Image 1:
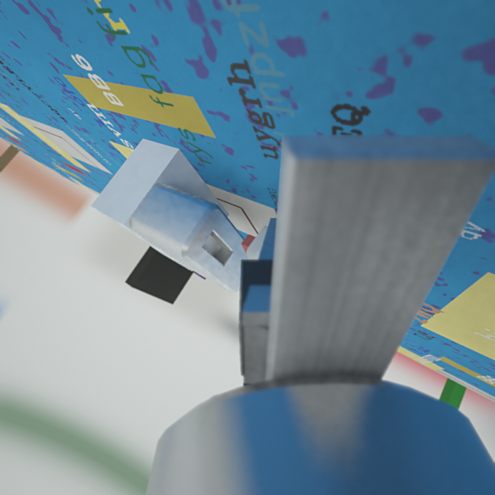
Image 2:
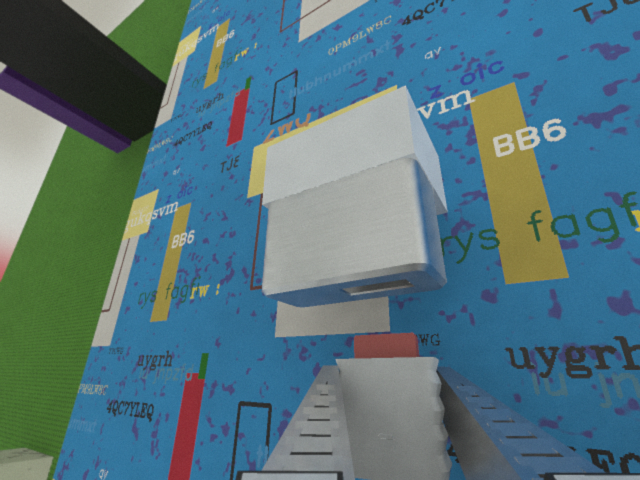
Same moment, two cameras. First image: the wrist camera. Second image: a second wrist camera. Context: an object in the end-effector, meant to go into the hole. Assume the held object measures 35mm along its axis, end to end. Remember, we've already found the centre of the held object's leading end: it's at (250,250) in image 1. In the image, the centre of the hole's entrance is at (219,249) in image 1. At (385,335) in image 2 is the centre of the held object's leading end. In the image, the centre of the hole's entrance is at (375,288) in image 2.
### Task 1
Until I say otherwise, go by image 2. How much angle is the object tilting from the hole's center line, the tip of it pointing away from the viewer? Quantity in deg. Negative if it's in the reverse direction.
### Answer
0
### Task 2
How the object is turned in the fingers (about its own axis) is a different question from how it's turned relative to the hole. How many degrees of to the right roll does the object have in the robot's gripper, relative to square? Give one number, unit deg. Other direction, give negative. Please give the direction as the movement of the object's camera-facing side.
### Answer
-25
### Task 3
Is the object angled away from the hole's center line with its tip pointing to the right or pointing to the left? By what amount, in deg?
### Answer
0 degrees
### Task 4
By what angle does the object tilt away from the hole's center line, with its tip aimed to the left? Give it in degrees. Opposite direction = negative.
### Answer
0
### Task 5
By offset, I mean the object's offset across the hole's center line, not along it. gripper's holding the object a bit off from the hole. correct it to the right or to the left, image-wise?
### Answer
to the left
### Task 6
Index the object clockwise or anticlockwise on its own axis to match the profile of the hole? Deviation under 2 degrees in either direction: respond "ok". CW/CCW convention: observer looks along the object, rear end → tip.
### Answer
Anticlockwise
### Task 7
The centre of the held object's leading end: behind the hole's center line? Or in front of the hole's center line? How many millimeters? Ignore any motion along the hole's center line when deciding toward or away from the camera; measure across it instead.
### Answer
5.1 mm behind
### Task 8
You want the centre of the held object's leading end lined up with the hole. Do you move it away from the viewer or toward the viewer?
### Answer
Toward
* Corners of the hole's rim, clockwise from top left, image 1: (213,231), (232,251), (224,265), (203,246)
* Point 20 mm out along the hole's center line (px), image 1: (256,267)
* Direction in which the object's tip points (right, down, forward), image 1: [-0.79, -0.36, 0.49]
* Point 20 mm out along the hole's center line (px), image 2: (379,356)
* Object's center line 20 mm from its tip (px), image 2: (390,409)
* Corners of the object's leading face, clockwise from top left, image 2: (355,335), (412,332), (415,334), (359,337)
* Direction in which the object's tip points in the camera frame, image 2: [0.01, -0.91, 0.41]
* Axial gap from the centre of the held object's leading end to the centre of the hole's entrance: 13.4 mm
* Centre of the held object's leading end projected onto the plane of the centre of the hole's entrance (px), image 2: (382,292)
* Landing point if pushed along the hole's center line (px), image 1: (225,239)
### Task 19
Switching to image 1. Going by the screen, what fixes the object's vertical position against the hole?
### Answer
Bring it lower
